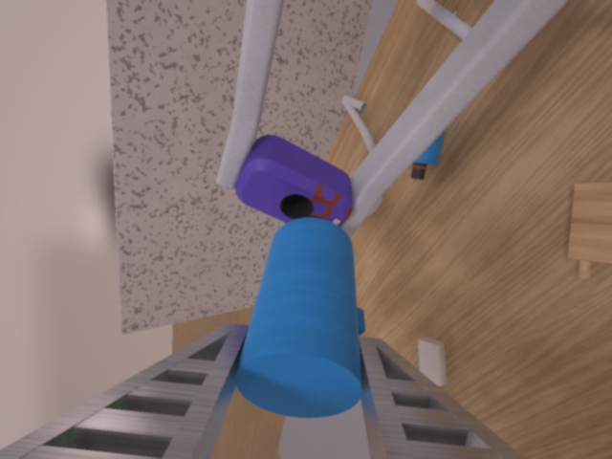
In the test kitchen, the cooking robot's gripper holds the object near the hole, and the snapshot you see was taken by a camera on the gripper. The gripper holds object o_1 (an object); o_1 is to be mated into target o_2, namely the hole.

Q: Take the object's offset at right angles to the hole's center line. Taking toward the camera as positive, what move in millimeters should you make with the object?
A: 1.8 mm
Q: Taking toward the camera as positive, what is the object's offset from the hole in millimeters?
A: -1.8 mm
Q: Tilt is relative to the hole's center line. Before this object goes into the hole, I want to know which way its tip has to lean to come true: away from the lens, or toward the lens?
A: Toward the lens
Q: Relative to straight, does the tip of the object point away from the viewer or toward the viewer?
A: away
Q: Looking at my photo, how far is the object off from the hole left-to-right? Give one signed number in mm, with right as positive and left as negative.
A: +6.1 mm
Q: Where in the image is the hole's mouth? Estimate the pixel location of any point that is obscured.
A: [296, 207]
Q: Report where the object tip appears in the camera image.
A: [314, 227]
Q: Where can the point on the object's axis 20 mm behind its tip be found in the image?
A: [309, 274]
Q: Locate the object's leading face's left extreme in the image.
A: [300, 226]
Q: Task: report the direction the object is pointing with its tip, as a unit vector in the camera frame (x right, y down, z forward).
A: [0.08, -0.60, 0.80]
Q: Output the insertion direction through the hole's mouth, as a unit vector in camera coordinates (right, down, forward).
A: [0.08, -0.71, 0.70]
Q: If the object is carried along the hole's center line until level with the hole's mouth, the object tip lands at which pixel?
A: [315, 214]
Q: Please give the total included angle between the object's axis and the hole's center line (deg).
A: 9
